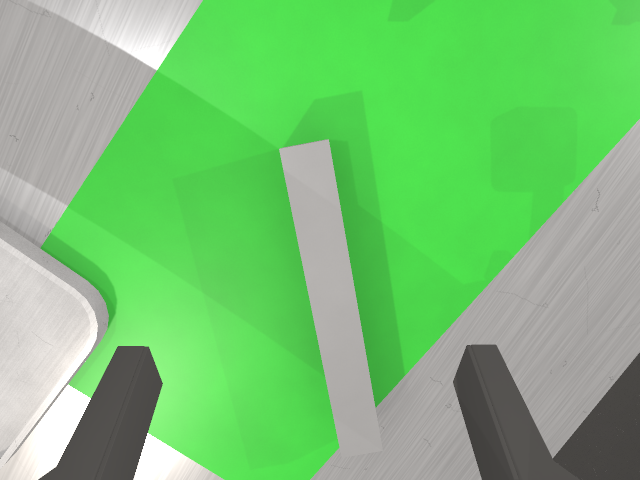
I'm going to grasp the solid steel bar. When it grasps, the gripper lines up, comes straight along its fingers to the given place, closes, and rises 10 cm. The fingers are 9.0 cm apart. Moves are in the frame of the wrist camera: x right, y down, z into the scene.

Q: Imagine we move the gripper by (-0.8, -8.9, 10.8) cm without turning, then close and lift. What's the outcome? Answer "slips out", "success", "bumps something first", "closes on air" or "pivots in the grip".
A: pivots in the grip

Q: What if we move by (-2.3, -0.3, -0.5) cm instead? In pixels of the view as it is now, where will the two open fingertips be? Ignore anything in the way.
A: (69, 358) and (386, 357)

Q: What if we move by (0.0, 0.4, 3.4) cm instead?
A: (191, 348) and (429, 348)
